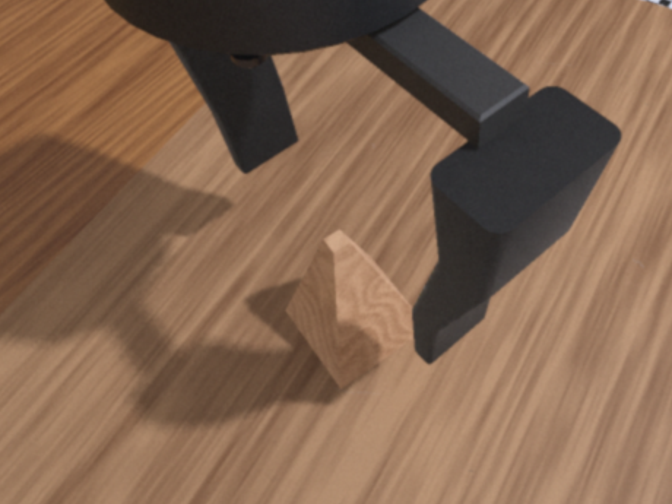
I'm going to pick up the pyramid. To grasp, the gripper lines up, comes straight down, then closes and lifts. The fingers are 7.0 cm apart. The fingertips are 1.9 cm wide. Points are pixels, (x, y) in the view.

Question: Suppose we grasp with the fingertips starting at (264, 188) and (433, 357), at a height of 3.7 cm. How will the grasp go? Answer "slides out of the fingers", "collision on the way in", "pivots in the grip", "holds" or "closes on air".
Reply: holds
